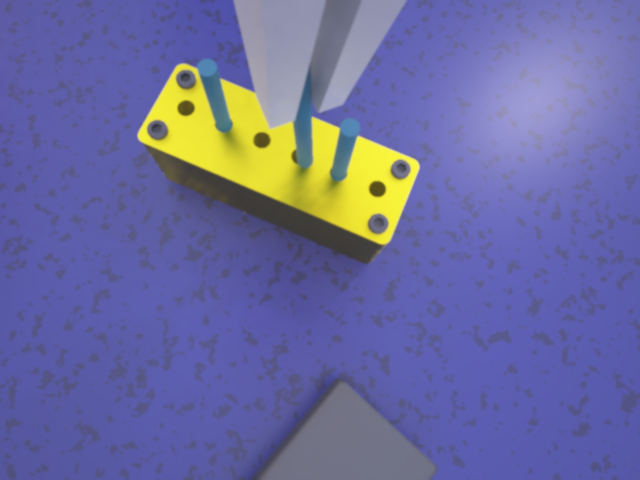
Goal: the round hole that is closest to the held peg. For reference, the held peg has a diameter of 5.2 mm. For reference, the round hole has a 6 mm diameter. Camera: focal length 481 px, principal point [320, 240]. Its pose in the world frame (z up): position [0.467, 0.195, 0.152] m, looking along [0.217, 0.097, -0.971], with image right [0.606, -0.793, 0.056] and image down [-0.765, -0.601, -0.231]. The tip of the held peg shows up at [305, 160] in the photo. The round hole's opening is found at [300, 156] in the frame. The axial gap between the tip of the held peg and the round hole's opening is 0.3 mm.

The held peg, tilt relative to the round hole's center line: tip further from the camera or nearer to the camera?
further

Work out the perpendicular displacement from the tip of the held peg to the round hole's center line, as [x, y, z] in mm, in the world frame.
[0.2, 2.3, 0.0]

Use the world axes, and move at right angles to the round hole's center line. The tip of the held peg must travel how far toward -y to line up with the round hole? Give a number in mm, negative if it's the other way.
-2

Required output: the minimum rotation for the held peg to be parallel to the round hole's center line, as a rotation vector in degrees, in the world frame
[1, 4, 0]

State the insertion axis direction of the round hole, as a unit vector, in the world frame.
[0.00, 0.00, -1.00]

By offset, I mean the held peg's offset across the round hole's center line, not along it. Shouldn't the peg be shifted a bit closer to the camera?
No

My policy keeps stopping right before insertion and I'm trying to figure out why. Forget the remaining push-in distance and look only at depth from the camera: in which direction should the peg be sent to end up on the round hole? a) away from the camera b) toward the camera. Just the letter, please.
a

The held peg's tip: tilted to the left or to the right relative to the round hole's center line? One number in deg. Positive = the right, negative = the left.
3

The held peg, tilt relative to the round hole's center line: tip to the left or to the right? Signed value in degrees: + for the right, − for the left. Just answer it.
3
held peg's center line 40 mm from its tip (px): [300, 102]
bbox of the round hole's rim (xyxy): [290, 147, 309, 164]
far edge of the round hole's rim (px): [300, 147]
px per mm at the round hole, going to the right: 3.1
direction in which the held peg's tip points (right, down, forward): [0.00, 0.19, 0.98]
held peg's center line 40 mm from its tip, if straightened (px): [309, 96]
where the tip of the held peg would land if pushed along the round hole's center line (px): [305, 160]
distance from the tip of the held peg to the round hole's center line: 2 mm
